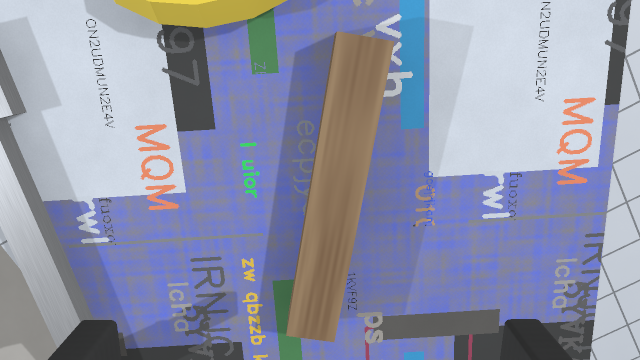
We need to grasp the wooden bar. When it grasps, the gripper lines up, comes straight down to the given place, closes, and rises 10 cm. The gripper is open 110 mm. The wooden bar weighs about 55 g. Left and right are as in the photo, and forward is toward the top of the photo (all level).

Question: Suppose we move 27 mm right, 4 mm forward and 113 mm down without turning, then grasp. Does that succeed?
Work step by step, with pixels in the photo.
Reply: Open fingertips: [260, 203] and [466, 203]
Their height above the table: 6 mm
Way in: clear.
The fingers overlap it by 16 mm from their tips.
Width at the pads: 26 mm
Once gripped, the pads press on it head-on.
Weight: about 55 g
Center of mass: [334, 194], 6 mm horizontally from the middle of where it's gripped
The pads can hold that.
Answer: Yes.
